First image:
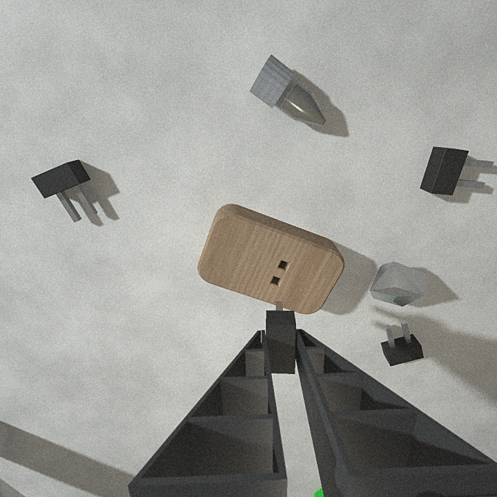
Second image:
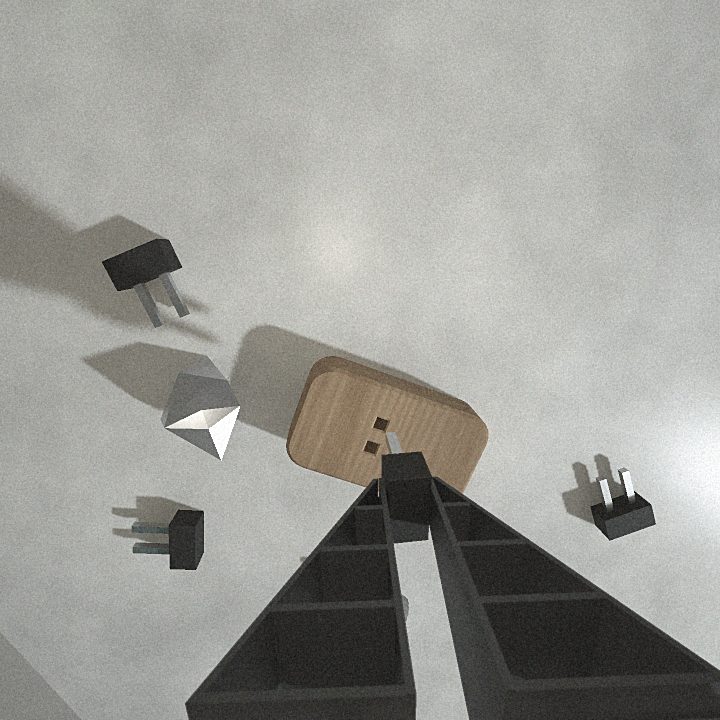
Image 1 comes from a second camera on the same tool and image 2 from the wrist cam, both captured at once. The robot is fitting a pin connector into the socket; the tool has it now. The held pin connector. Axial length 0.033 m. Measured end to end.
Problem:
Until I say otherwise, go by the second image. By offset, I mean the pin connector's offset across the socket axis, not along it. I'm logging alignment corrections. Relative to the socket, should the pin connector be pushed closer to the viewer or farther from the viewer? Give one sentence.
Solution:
It should be pushed farther from the viewer.
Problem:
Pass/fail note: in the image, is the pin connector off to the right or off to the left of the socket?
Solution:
Off to the right
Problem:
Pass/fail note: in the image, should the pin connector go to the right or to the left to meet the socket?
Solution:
To the left
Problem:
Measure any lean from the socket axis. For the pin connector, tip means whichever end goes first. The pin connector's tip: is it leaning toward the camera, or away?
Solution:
toward
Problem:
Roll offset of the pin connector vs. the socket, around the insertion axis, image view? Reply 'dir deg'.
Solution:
ccw 23
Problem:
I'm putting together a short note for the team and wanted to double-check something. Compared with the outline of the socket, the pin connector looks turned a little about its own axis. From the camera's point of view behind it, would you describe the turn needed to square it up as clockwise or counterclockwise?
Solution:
Clockwise
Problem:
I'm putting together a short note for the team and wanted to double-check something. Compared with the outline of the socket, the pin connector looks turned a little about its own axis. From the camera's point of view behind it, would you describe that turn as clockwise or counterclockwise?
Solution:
Counterclockwise
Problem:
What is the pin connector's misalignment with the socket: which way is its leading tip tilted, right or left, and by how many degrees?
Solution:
Left, 2 degrees
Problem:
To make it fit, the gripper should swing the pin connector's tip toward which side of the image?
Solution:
Right
